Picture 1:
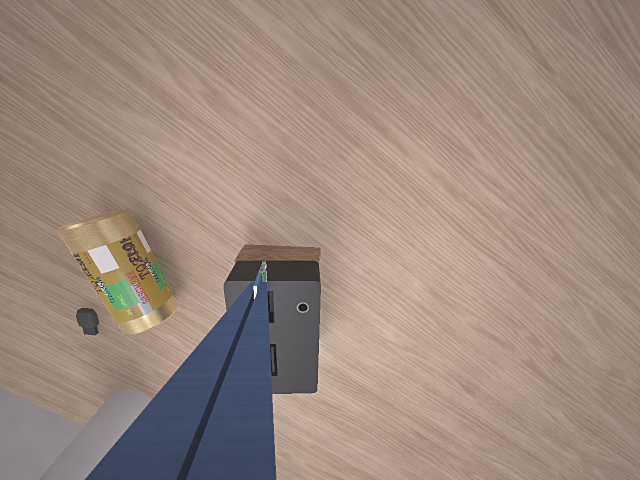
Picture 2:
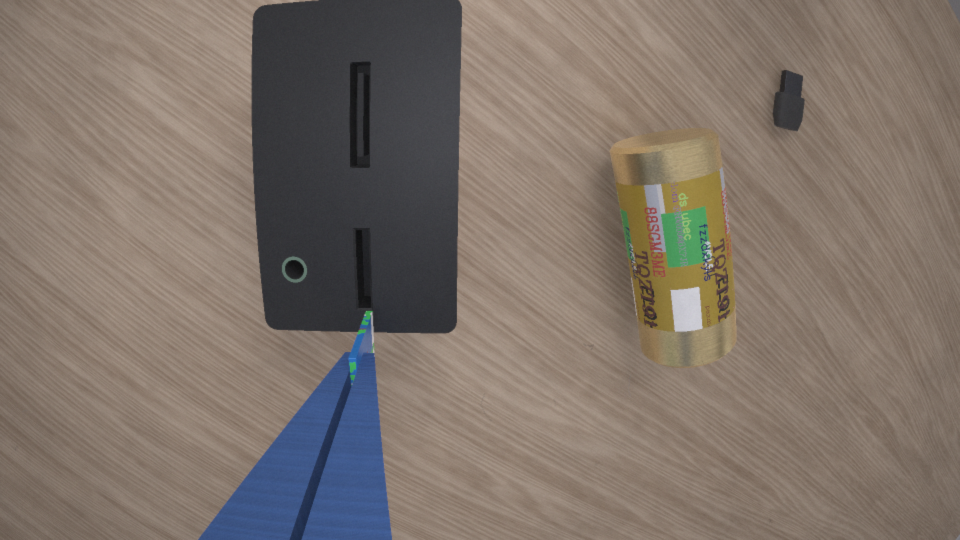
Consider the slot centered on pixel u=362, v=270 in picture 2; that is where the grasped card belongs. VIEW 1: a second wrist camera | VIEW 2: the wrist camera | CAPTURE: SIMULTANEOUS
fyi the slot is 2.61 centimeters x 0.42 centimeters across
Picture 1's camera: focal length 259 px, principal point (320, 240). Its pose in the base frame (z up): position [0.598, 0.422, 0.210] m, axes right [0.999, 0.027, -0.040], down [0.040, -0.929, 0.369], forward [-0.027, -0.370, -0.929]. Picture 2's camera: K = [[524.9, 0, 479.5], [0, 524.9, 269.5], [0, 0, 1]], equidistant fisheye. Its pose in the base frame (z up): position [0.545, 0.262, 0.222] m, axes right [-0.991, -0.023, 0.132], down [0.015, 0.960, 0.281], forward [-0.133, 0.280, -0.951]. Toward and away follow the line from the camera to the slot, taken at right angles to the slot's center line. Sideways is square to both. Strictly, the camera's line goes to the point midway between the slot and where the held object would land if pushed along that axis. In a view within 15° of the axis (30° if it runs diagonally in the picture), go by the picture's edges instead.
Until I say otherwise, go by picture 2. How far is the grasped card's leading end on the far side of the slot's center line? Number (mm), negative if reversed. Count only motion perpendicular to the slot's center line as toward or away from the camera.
21.8

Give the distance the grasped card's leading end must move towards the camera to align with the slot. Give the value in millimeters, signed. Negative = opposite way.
21.8

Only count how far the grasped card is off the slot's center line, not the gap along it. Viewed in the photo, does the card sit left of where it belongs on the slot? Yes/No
No

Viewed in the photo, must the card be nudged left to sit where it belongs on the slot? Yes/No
Yes

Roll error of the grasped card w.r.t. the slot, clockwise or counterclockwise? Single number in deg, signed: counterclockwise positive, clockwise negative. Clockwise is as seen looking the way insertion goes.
-1

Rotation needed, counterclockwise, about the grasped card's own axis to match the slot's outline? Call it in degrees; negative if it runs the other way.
1
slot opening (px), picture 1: (269, 307)
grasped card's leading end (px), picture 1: (265, 277)
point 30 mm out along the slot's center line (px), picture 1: (263, 338)
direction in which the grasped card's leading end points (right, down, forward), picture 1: [-0.05, -0.33, 0.94]
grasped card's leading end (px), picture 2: (371, 343)
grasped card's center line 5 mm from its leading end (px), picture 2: (368, 350)
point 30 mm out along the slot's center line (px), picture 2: (344, 302)
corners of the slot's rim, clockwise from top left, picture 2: (354, 230), (368, 230), (370, 308), (358, 308)
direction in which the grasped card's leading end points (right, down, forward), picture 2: [-0.05, -0.33, 0.94]
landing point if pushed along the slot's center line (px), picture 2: (371, 341)
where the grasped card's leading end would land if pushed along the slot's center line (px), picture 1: (265, 276)
